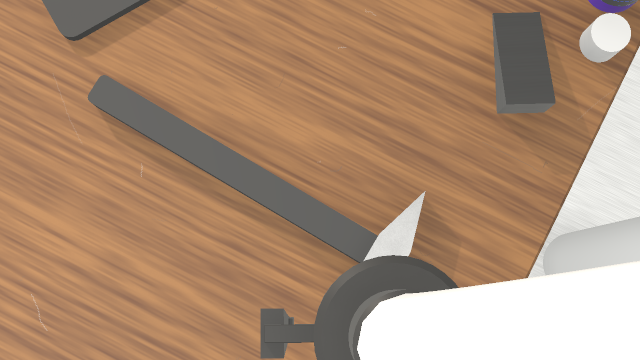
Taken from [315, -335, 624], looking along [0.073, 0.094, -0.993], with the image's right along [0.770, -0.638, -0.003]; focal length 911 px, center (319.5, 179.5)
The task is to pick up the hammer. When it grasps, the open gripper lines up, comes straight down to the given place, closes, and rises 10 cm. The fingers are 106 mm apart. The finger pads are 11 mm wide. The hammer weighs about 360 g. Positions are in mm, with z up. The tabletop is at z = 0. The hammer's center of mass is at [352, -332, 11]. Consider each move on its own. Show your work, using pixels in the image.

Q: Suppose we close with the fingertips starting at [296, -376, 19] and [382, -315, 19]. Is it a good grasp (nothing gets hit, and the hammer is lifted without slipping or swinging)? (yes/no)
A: Open fingertips: [340, 357] and [380, 201]
Their height above the table: 19 mm
Way in: clear.
The fingers overlap it by 4 mm from their tips.
They meet a corner or a slope.
That's too steep for friction to hold.
Answer: no

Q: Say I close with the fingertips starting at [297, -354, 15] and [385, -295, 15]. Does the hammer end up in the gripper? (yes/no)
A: Open fingertips: [319, 328] and [365, 176]
Their height above the table: 15 mm
Way in: clear.
The fingers overlap it by 3 mm from their tips.
Width at the pads: 22 mm
Once gripped, the pads press on it about 5° from head-on.
Weight: about 360 g
Center of mass: [361, 250], 13 mm horizontally from the middle of where it's gripped
The pads can hold that.
Answer: yes

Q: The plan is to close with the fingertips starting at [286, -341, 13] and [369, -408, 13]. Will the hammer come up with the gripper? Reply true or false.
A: Open fingertips: [295, 324] and [455, 322]
Their height above the table: 13 mm
Way in: clear.
The fingers overlap it by 11 mm from their tips.
They only catch its edge, so the first finger pushes it aside.
Answer: false
